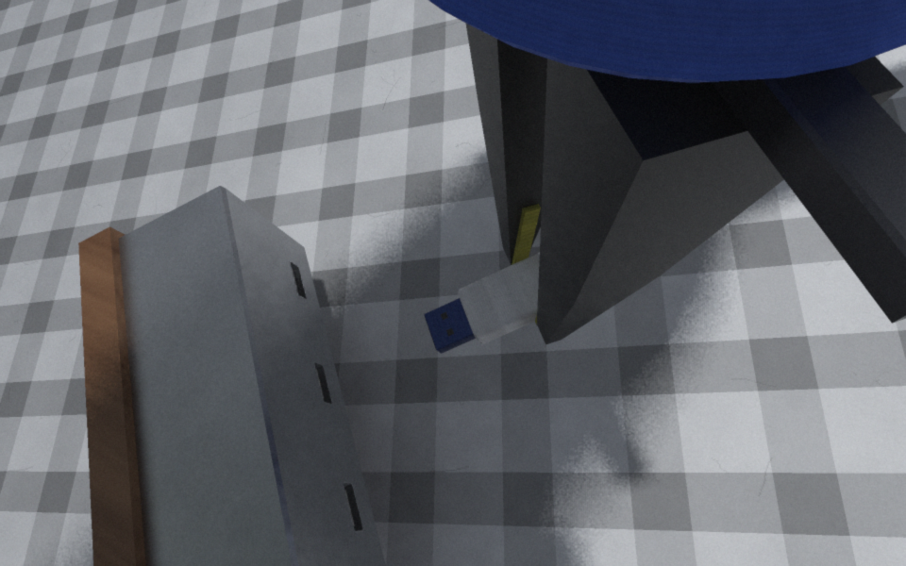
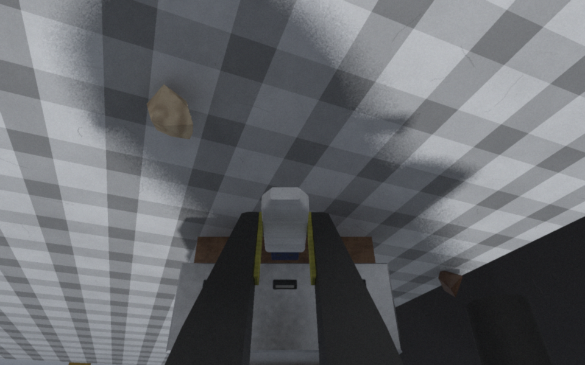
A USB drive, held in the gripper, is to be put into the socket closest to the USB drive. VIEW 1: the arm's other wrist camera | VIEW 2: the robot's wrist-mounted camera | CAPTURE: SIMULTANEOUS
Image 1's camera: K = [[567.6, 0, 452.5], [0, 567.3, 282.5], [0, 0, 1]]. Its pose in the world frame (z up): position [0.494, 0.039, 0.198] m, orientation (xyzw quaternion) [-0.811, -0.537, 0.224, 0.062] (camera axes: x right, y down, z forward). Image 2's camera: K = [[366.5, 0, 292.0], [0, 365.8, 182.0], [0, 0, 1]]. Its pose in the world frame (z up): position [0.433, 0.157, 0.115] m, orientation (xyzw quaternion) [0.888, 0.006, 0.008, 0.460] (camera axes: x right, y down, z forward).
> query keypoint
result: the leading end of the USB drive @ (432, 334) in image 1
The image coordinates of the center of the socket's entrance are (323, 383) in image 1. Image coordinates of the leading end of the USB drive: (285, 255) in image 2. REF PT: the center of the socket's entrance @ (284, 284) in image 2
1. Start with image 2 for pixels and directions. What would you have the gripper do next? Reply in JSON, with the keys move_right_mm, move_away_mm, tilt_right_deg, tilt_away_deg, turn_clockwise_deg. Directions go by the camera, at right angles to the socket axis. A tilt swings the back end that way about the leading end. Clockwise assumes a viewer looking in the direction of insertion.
{"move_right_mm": 0.0, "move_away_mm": 0.0, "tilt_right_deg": 0, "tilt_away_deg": 0, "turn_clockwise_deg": 0}
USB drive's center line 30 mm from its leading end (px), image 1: (526, 291)
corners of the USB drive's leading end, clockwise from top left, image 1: (423, 313), (428, 318), (441, 354), (436, 350)
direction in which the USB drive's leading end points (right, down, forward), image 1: [-0.90, 0.41, 0.14]
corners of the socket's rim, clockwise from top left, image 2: (272, 279), (296, 279), (297, 289), (272, 289)
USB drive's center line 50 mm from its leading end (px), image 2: (285, 194)
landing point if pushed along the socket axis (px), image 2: (284, 284)
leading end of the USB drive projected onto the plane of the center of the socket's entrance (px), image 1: (323, 383)
